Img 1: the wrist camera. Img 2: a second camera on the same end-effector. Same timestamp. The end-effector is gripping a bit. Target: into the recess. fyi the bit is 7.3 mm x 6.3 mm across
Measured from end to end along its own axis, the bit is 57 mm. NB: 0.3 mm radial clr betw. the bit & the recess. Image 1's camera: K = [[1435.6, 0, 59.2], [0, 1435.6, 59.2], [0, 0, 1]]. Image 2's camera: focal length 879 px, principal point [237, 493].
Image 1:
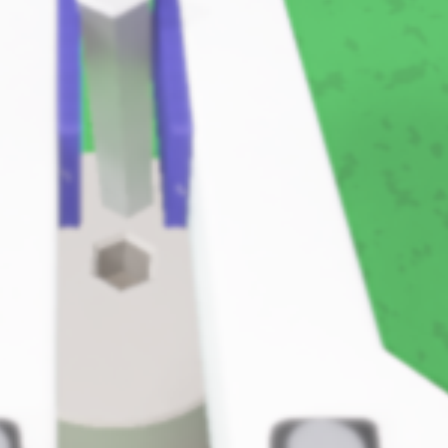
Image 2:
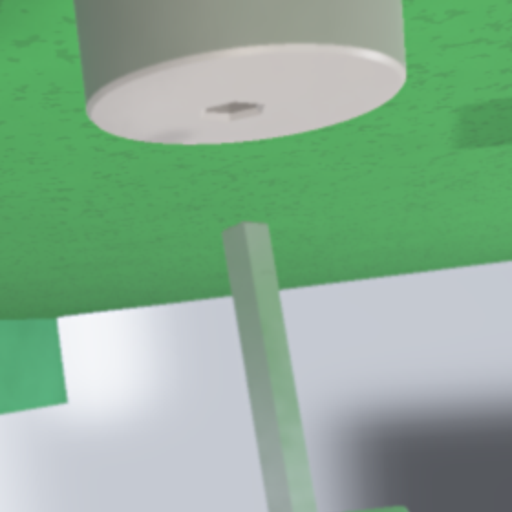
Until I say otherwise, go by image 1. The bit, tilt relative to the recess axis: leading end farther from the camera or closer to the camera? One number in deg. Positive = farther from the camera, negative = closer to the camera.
17

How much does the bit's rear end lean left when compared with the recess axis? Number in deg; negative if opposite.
3
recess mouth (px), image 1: [123, 261]
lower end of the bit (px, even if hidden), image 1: [127, 192]
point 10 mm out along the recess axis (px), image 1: [127, 217]
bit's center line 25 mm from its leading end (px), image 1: [122, 115]
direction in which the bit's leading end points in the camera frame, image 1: [0.06, 0.41, 0.91]
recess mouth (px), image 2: [231, 112]
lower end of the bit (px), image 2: [244, 230]
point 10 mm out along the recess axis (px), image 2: [239, 189]
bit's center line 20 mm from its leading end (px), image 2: [268, 370]
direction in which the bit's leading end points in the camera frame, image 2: [-0.16, -0.98, 0.12]
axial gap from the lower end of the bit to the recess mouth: 15.5 mm
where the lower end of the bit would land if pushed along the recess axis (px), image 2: [233, 111]
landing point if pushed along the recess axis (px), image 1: [122, 261]

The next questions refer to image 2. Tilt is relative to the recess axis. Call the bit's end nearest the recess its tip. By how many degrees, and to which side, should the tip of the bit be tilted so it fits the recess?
4° to the right

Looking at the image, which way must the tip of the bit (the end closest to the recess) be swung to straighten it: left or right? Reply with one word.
right
